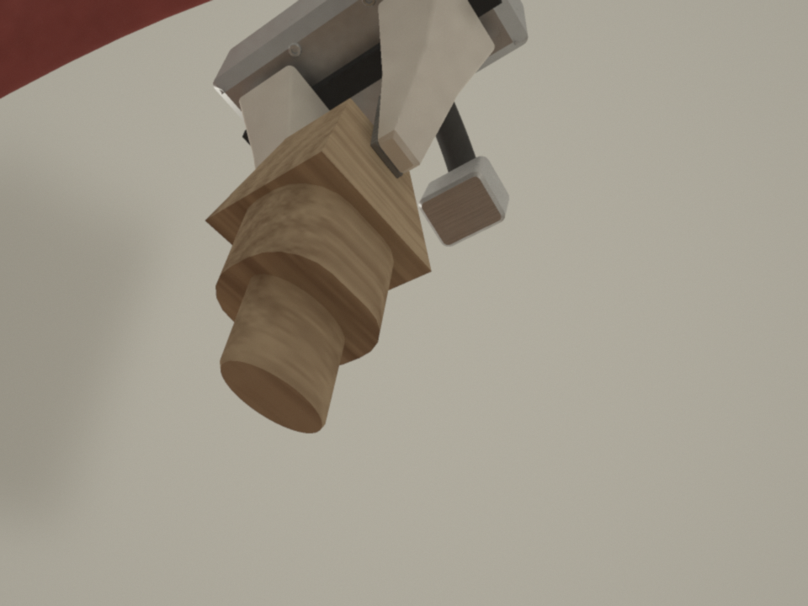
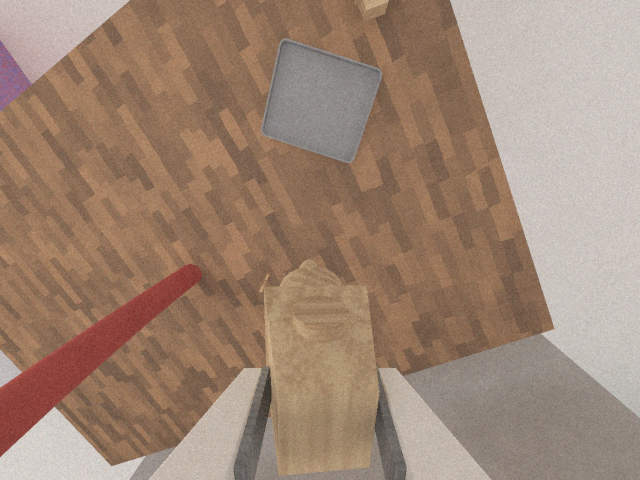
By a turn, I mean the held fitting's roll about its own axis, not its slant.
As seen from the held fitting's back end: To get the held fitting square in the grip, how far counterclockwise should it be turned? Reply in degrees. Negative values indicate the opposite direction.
2
